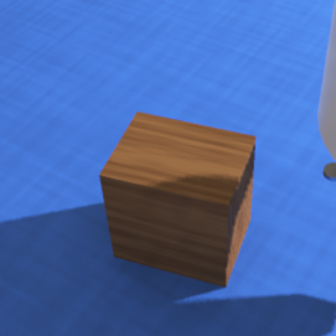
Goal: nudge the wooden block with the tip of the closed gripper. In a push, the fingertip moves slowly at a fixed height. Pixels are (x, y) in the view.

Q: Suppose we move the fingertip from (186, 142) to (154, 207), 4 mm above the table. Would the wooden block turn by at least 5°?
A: Yes
